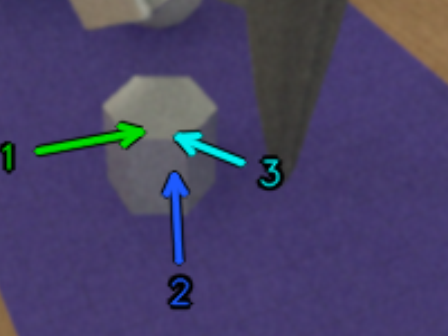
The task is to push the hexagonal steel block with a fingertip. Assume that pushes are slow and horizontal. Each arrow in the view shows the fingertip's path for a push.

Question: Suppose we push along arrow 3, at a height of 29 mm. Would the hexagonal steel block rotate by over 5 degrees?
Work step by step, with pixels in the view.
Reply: The push goes from (241, 162) to (178, 137).
In the view, it goes mostly left.
The center of mass is at (160, 145). Projected to the push's height, it's at (160, 131).
The push's line passes through the center of mass.
Pushing left, through the center of mass, slides it with almost no turn.
Answer: No
